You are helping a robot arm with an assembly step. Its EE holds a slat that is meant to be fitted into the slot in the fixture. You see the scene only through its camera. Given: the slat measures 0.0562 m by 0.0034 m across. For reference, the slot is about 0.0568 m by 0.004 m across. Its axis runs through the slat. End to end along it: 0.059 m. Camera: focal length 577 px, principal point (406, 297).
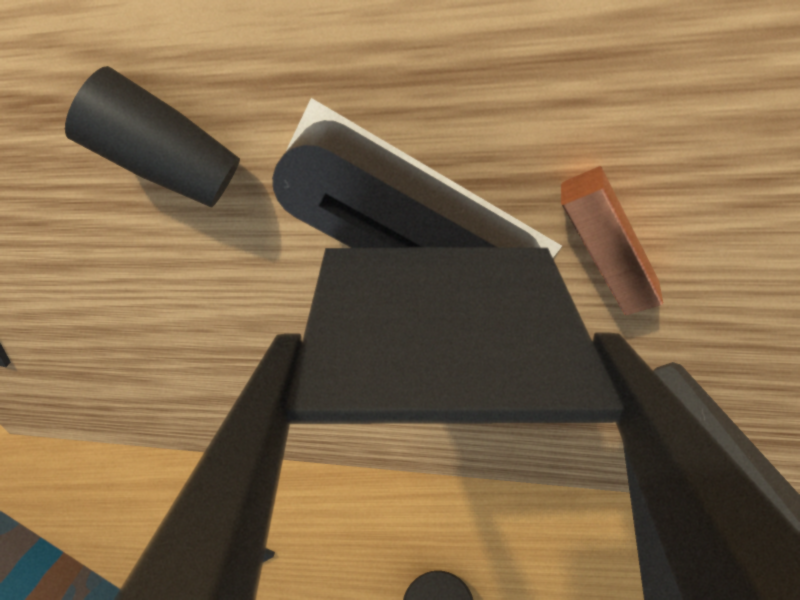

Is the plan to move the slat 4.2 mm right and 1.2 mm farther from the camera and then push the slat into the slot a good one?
Not yet. That move goes the wrong way. Tilt the slat's tail end 4° left and 2° closer to the camera, pivoting on its leading end. Roll it 30° clockwise, as seen from its tail end. Move the slat 4.2 mm left and 1.2 mm farther from the camera. Then slide it straight in.
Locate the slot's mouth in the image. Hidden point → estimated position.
(420, 253)
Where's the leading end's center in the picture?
(436, 253)
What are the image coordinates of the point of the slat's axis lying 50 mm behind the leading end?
(450, 381)
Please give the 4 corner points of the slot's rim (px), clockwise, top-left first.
(325, 192), (515, 298), (506, 309), (318, 206)
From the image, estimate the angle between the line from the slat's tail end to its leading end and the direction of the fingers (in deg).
0°
